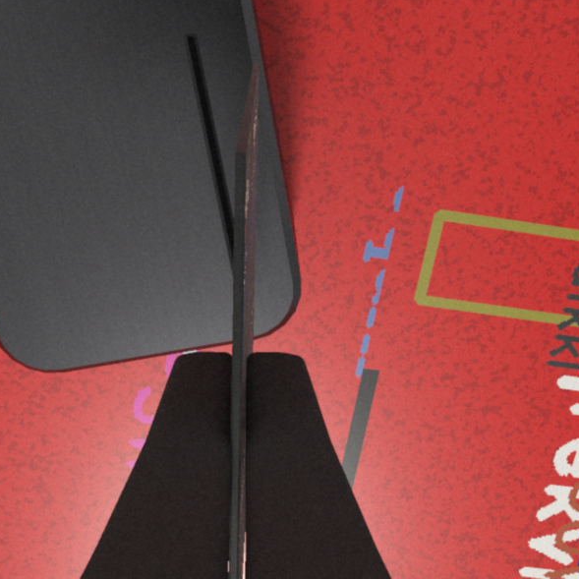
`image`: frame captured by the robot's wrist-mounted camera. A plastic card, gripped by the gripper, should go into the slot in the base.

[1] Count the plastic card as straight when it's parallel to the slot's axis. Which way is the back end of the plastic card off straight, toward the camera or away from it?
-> Toward the camera, by 7°.
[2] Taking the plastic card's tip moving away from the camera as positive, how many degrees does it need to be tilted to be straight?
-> -7°
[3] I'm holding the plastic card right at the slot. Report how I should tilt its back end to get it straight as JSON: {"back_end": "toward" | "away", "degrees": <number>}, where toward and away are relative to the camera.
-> {"back_end": "away", "degrees": 7}
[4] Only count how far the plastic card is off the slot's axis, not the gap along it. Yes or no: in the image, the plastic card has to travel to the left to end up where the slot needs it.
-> Yes
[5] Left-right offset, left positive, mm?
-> -6 mm
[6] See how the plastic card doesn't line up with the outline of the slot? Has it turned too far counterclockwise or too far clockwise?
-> clockwise
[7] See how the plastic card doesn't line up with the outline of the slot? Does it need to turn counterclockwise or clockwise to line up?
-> counterclockwise
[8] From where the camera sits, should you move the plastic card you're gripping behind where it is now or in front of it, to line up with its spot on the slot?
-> In front
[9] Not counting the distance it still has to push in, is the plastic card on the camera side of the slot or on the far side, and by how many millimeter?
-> On the far side, 2 mm.
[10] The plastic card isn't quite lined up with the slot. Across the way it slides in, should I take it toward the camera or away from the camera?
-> toward
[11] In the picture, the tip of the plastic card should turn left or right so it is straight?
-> left
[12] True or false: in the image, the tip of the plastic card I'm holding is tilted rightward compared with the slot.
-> True
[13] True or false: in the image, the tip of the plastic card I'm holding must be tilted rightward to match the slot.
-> False
